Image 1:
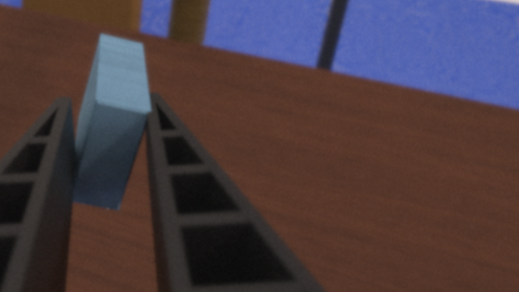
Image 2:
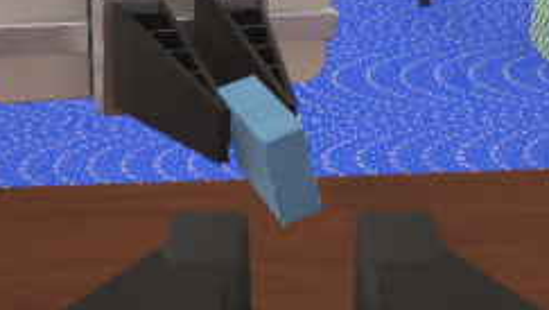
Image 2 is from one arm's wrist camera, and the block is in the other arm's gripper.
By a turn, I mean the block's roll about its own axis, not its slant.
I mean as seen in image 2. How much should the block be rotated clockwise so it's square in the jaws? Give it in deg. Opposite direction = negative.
17.2

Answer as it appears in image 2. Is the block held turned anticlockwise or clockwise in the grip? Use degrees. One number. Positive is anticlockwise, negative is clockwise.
17.2
